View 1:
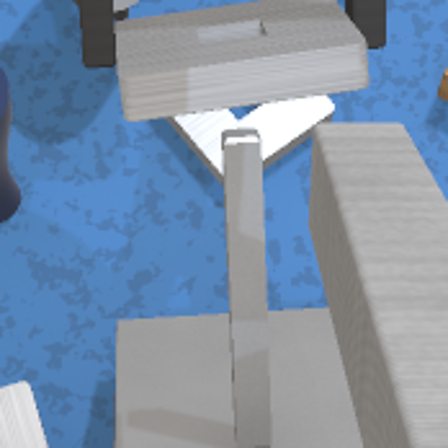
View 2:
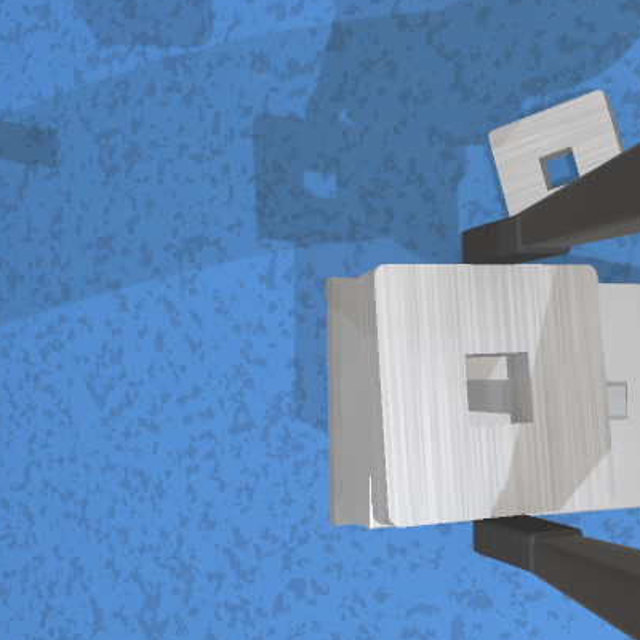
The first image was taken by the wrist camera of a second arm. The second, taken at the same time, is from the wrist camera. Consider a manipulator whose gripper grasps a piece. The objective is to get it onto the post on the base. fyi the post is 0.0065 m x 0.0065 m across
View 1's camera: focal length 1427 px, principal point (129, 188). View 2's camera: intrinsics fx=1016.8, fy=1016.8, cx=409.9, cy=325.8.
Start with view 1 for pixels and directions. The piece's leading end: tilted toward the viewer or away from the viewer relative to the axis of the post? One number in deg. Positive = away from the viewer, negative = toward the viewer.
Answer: 1

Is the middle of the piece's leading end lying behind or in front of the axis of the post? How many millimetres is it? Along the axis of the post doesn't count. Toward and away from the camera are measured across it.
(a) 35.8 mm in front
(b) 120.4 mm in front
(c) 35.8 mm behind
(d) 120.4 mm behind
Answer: a

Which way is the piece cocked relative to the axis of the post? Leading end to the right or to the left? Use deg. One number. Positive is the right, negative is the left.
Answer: 4

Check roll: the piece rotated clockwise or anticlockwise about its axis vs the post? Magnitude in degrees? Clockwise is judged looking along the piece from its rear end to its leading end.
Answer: Anticlockwise, 1 deg

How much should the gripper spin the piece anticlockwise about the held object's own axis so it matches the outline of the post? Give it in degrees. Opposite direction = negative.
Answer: -1

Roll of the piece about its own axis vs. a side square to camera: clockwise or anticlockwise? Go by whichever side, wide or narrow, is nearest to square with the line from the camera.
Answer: Anticlockwise

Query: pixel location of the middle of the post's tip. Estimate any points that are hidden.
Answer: (240, 132)

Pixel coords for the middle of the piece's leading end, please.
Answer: (235, 74)

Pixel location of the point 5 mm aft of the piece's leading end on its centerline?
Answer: (232, 40)

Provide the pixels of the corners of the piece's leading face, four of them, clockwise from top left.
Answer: (119, 61), (331, 31), (372, 88), (124, 123)

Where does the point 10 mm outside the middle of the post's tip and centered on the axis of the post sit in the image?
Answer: (238, 76)

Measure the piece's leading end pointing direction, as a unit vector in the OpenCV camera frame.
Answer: [0.14, 0.93, 0.33]

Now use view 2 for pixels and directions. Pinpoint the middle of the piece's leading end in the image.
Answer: (478, 391)

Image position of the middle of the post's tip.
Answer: (613, 401)

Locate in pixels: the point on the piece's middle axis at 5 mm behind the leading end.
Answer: (494, 389)

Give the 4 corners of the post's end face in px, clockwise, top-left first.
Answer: (601, 387), (625, 386), (626, 414), (602, 415)

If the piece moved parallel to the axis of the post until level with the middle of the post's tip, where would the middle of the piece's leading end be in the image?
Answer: (421, 389)

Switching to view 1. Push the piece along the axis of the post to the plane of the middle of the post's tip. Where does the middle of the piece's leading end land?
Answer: (241, 203)
